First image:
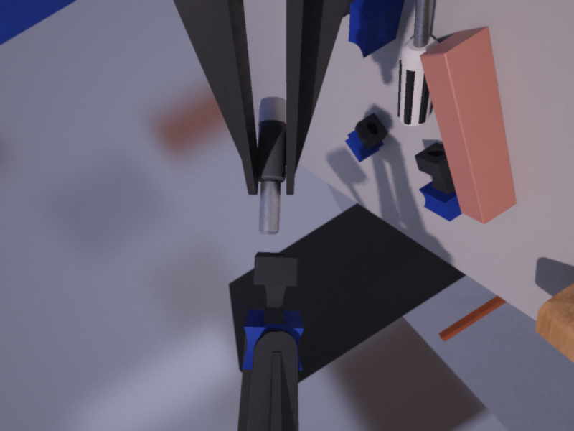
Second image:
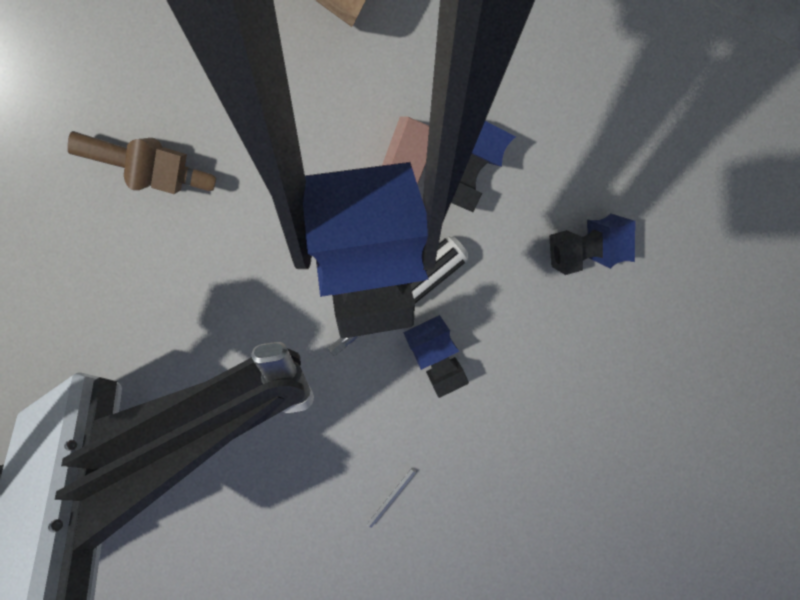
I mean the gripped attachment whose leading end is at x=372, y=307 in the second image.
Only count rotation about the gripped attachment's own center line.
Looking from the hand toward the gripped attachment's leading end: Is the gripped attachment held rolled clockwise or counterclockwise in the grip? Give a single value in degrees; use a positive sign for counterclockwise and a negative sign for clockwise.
10
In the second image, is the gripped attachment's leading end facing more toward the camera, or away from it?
away
